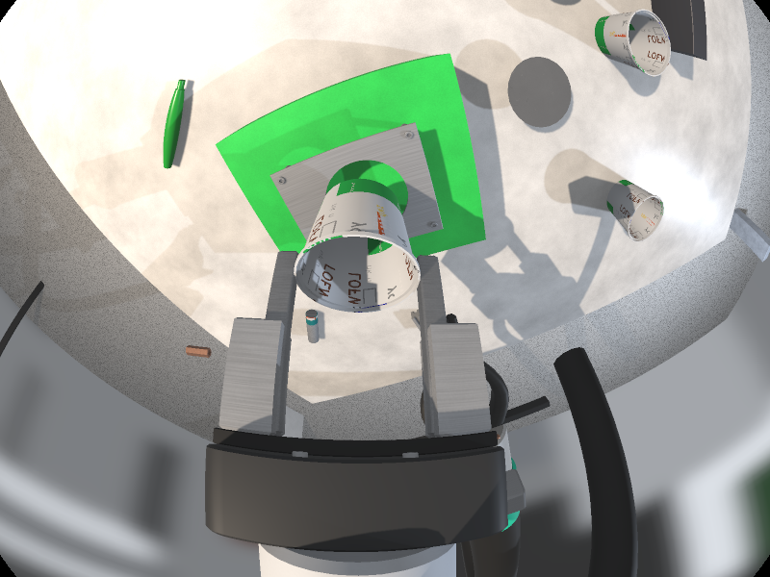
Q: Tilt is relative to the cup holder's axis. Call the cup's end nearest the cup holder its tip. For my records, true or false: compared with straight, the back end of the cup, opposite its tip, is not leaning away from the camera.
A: False
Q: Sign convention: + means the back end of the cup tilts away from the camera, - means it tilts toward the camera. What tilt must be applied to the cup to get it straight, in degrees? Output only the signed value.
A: -11
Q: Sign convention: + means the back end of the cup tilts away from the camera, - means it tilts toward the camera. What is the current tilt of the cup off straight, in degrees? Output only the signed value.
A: +11
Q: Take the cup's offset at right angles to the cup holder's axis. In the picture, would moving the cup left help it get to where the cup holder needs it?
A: No
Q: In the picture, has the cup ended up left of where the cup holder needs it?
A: Yes
